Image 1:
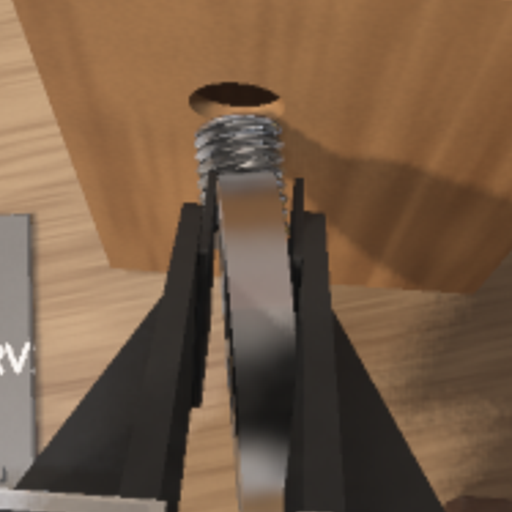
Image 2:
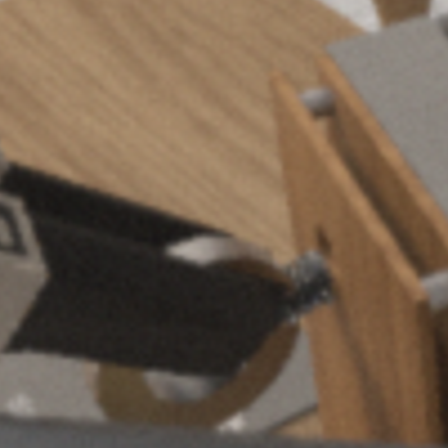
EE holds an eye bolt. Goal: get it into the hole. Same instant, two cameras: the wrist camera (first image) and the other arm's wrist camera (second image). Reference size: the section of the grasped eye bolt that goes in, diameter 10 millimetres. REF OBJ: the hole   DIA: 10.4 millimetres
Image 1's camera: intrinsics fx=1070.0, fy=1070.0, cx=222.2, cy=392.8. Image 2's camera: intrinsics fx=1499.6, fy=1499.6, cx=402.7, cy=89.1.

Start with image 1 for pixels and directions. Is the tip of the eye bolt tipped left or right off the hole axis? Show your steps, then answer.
Tip at [237, 130]
30 mm back along its center line: [258, 396]
If it were straight, that would be at [216, 395]
The difference has a component of 42.2 px right
At about 9.37 px/mm, that's 42.2 / 9.37 = 4.5 mm
Its tail end leans asin(4.5 / 30) = 9° that way, so its tip points left
Answer: Left
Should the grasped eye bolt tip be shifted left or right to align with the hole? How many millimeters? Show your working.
Tip at [237, 130], hole at [236, 104]
Gap along the axis ≈ 0.8 mm
Pushed straight in, it lands at [238, 123]
Its miss has a component of 2.8 px right
Scale that way ≈ 9.15 px/mm
Offset = 2.8 / 9.15 = 0.3 mm
Answer: Left, 0.3 mm
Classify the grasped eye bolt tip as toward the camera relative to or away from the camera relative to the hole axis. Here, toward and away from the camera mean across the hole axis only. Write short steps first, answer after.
Image 1: tip at [237, 130], hole at [236, 104]
Image 2: tip at [324, 275], hole at [326, 253]
Let g be the gap along the axis, d the offset away from image 1's camera, and s the offset to the right in image 1
s ≈ 0.3 mm
In image 1 it looks 2.7 mm out along the axis: 0.91 g + 0.42 d = 2.7
In image 2 it looks 3.5 mm across the axis (down is positive): 0.71 d + 0.71 s = 3.5
Solving: g = 0.8 mm, d = 4.6 mm
Answer: Away
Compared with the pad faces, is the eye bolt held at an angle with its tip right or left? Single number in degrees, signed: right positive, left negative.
-9
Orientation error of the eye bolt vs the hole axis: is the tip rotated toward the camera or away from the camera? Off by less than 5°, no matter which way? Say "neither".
neither
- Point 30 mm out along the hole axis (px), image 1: [215, 379]
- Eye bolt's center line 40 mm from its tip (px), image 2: [107, 384]
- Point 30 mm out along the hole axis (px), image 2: [153, 313]
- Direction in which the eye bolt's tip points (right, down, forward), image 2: [0.84, -0.38, 0.38]
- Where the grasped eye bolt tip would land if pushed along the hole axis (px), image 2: [329, 273]
